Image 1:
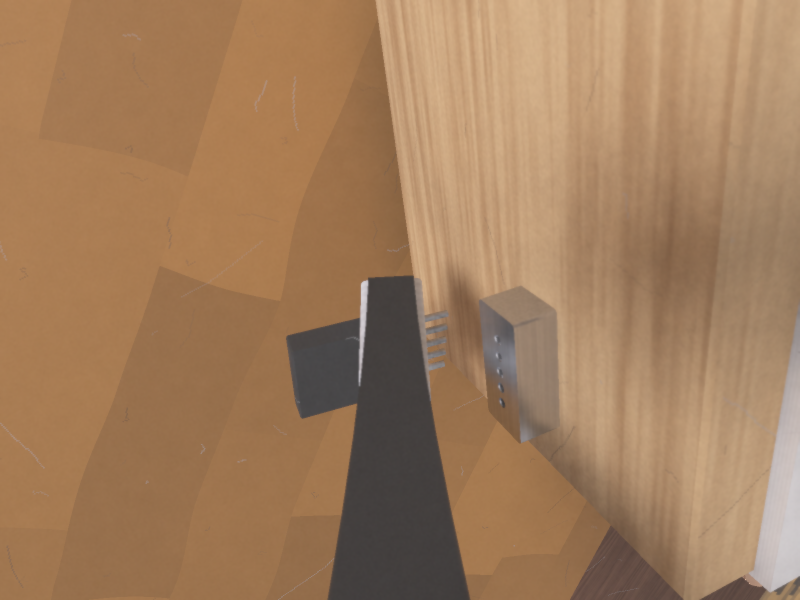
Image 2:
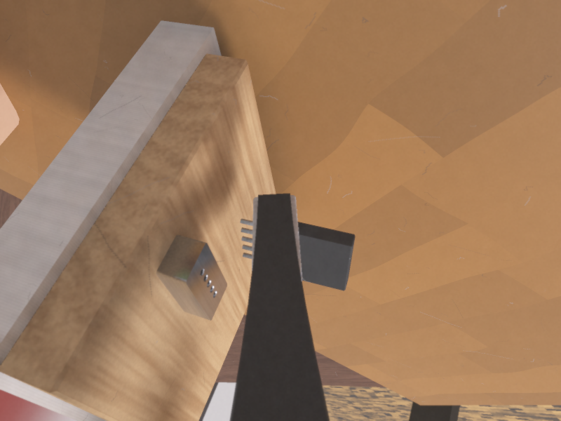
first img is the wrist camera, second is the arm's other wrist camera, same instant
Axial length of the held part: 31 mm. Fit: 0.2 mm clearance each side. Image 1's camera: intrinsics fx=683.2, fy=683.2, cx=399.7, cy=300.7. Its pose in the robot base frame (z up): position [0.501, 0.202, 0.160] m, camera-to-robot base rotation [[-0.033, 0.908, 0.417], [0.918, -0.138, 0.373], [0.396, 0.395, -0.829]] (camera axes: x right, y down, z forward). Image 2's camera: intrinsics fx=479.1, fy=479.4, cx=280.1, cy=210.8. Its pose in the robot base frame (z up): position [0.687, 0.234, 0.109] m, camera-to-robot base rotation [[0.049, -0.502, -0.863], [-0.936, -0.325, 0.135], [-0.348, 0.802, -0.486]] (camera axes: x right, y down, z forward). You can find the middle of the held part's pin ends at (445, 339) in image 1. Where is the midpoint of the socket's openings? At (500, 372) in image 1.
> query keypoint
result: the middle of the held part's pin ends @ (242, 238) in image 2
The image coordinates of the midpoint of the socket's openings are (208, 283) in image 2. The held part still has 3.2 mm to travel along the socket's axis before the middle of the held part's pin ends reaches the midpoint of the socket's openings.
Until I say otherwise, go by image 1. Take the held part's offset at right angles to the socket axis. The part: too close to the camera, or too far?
Too far
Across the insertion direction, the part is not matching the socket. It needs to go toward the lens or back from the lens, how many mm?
Toward the lens, 12.7 mm.
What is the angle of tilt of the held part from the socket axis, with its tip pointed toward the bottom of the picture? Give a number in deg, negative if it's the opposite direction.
5
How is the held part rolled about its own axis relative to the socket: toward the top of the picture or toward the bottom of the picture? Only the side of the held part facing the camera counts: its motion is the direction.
Down
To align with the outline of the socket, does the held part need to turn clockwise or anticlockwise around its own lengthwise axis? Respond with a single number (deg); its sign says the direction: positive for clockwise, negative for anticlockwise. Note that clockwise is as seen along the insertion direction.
-14
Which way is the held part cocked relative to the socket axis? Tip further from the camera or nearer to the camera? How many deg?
1 degree nearer
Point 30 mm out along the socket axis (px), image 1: (347, 430)
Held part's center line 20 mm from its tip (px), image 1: (350, 364)
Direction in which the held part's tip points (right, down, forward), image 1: [0.94, -0.23, 0.27]
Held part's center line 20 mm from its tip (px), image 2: (310, 254)
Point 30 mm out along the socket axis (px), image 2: (314, 316)
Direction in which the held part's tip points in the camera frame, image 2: [-0.95, -0.21, 0.21]
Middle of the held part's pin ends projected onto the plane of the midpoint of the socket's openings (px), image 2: (232, 235)
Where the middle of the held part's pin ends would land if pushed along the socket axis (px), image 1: (459, 334)
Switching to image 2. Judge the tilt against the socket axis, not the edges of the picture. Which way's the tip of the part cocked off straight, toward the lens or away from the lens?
Toward
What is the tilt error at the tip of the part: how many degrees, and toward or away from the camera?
4° toward the camera
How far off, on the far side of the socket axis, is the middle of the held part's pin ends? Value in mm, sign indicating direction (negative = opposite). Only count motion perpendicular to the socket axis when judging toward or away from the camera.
6.2
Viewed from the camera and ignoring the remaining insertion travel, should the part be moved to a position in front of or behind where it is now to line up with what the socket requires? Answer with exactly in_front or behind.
in_front
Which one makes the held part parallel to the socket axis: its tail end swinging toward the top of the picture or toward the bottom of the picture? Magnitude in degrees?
2 degrees down
